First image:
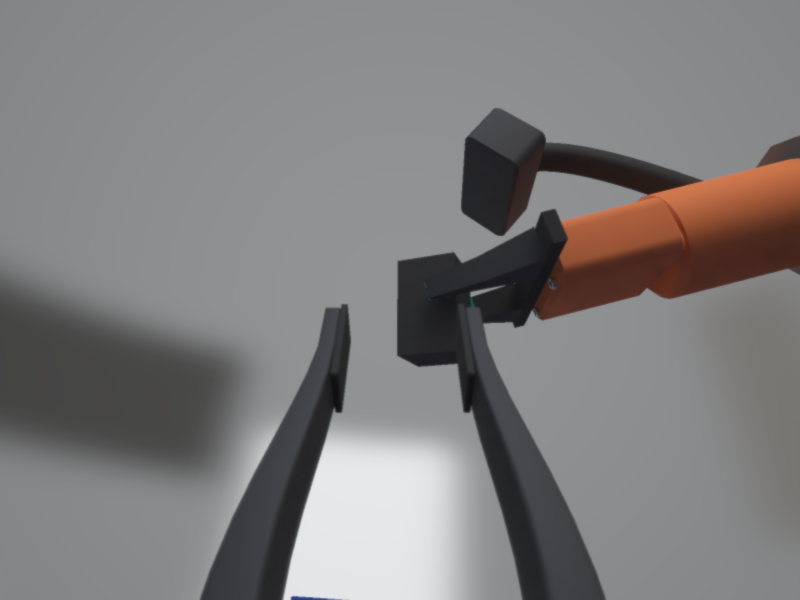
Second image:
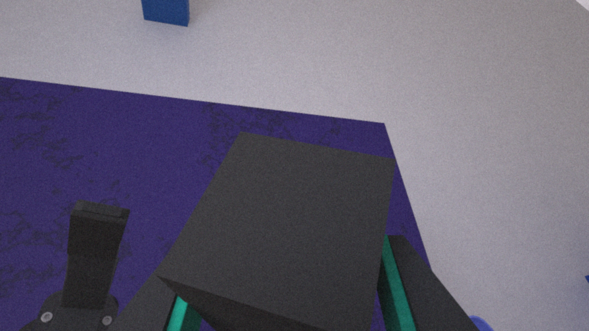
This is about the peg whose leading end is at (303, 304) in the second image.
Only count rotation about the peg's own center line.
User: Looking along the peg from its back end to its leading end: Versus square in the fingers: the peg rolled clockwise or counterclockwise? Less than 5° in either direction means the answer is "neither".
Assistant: clockwise
